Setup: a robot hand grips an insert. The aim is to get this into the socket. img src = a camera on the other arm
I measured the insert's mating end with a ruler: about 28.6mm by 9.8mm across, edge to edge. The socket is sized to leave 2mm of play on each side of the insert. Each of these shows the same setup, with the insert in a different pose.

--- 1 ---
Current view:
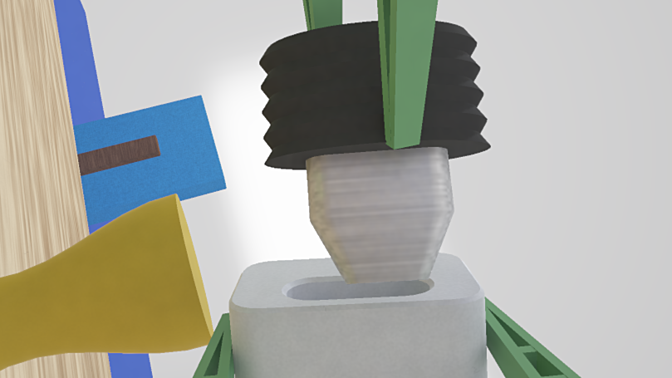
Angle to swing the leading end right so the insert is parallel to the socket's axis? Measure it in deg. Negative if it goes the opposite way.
-2
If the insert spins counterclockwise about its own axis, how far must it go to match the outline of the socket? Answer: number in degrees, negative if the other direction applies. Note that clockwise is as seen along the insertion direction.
0
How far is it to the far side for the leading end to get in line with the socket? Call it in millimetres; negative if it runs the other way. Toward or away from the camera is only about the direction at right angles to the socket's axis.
+20.0
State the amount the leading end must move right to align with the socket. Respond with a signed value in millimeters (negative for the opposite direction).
-6.3
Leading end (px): (387, 281)
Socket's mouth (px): (357, 285)

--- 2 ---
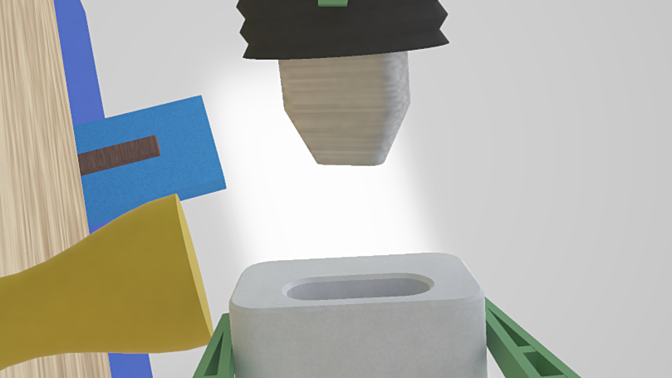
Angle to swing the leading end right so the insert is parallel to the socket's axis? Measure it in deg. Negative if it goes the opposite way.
-2
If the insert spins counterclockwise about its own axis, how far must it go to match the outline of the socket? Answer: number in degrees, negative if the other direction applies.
+22
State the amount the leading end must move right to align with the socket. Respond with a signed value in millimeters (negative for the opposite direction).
0.0
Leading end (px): (350, 162)
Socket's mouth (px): (357, 285)

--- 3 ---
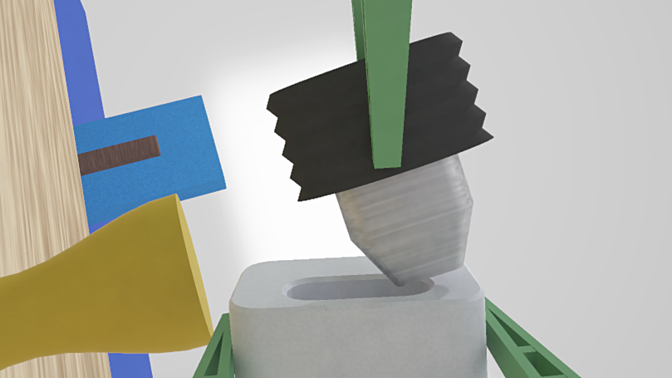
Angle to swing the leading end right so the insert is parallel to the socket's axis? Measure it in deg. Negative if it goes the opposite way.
-15
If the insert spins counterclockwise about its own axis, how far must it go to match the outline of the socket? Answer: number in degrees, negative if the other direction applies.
-1
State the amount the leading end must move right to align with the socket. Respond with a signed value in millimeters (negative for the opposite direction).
-16.2
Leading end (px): (429, 274)
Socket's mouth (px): (357, 285)

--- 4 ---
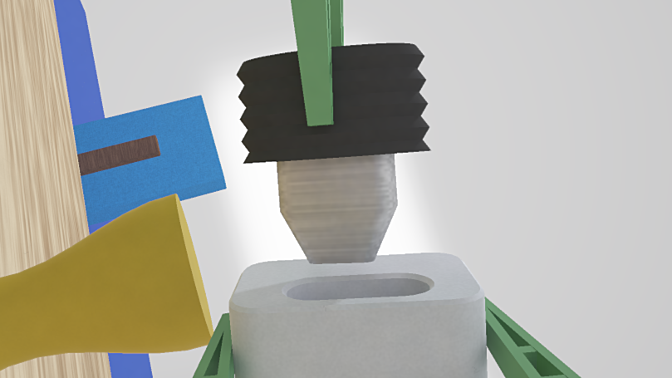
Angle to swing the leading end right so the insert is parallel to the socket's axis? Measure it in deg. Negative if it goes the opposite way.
-1
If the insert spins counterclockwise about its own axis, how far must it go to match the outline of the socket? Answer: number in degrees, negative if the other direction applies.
+10
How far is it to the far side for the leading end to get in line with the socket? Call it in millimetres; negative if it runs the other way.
-7.5
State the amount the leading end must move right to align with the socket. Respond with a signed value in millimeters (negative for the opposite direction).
+3.3
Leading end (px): (341, 261)
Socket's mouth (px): (357, 285)

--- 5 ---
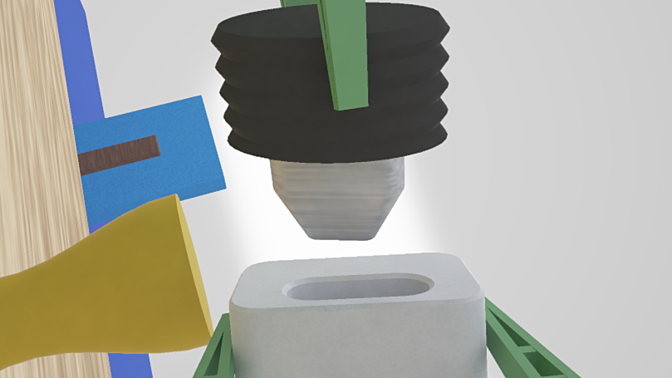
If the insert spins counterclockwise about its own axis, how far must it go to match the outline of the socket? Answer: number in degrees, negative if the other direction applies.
+8
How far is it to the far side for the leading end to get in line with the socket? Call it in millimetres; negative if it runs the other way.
0.0
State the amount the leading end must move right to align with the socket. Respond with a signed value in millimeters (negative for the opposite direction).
+2.9
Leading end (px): (341, 233)
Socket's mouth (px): (357, 285)

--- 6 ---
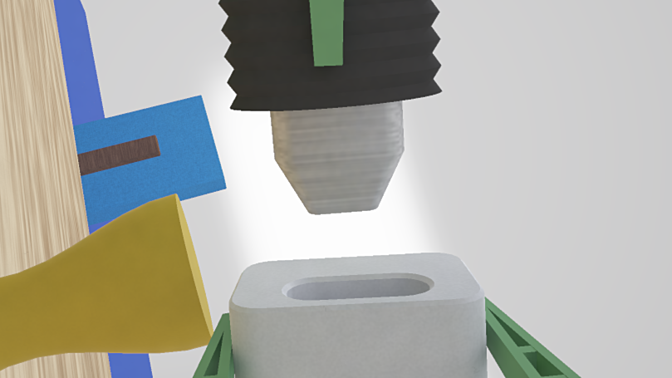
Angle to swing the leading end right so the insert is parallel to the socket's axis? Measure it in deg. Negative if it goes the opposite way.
0
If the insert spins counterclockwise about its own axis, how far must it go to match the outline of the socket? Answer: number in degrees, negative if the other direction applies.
-3
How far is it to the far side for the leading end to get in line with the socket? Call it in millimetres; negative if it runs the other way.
+0.4
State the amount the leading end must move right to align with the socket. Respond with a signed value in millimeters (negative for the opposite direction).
+2.2
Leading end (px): (342, 209)
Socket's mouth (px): (357, 285)
